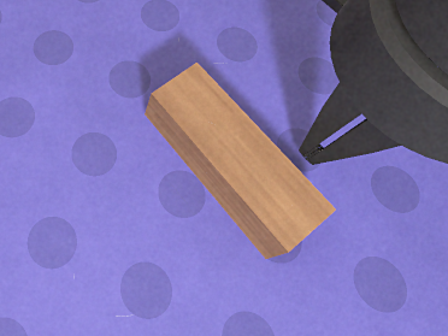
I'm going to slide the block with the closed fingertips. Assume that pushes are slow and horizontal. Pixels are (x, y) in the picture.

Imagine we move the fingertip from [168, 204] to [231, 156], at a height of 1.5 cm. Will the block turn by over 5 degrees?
No
